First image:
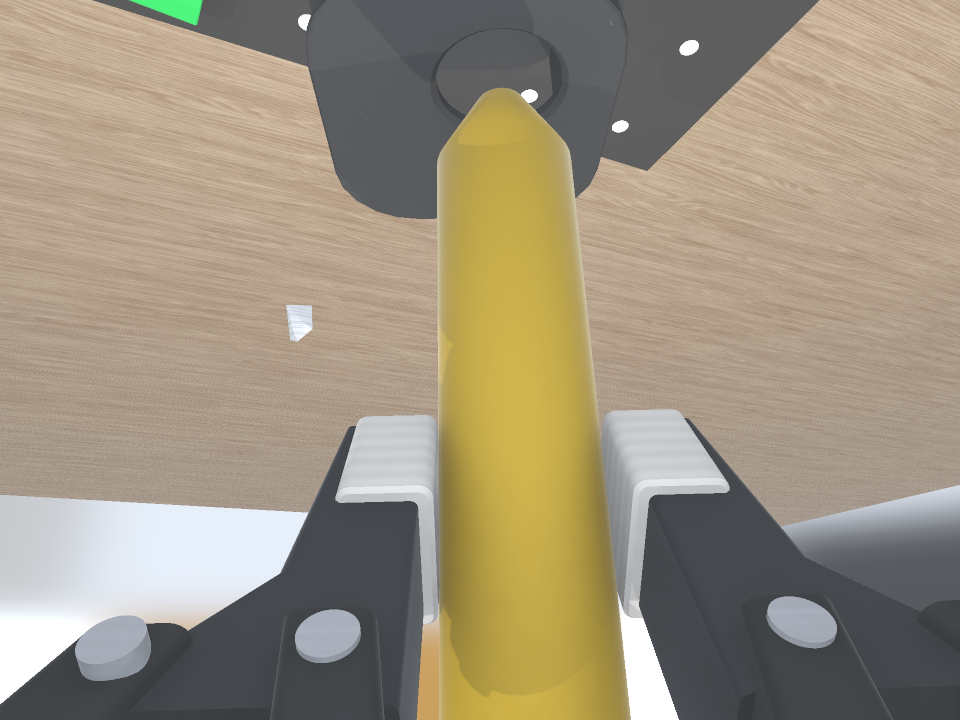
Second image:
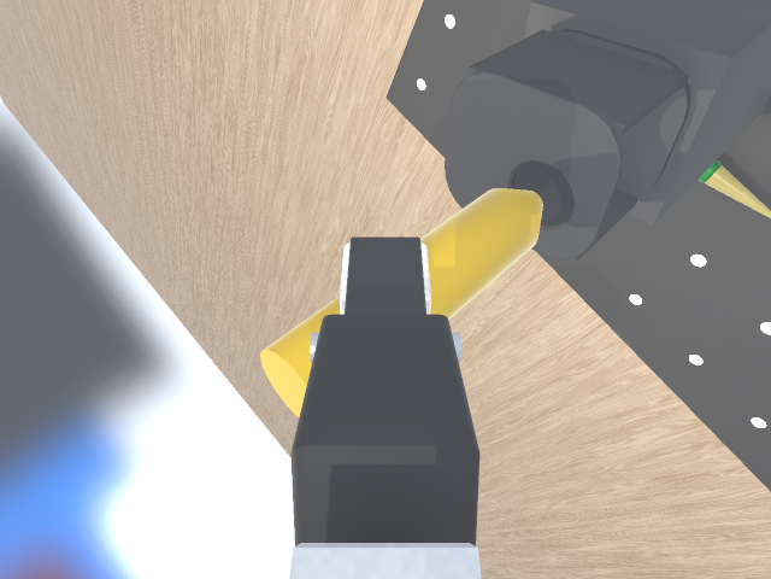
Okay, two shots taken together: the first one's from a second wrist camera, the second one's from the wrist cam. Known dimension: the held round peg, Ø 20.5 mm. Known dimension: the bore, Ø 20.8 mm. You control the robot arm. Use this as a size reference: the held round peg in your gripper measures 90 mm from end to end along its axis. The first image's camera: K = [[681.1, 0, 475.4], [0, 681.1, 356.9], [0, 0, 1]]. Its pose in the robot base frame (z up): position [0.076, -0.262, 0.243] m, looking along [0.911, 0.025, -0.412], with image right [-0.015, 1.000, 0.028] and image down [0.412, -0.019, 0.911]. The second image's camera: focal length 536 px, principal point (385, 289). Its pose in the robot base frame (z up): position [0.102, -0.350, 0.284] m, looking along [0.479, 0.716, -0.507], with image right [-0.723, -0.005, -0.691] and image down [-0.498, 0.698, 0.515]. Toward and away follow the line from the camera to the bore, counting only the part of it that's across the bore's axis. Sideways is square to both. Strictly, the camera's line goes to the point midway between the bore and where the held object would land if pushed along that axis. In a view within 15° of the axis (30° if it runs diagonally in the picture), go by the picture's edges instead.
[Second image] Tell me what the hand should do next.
It's lined up and straight, so guide it straight in.
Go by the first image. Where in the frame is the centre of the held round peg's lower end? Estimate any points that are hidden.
(500, 106)
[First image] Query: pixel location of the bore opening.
(499, 86)
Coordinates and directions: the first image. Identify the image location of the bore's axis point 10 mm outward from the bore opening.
(502, 134)
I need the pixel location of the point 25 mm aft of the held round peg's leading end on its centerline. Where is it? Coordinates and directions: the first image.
(507, 236)
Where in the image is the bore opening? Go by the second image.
(539, 196)
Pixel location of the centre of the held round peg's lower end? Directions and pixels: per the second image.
(531, 202)
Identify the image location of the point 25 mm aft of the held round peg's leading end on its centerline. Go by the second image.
(480, 242)
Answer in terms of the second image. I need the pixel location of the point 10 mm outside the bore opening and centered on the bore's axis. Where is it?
(520, 211)
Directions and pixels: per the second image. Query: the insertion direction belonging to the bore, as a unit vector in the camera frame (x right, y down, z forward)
[0.69, -0.52, 0.51]
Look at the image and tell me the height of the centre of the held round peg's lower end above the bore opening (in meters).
0.0042
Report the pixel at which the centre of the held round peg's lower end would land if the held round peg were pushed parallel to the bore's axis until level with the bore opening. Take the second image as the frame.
(539, 196)
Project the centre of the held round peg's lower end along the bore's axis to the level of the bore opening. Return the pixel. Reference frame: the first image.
(499, 86)
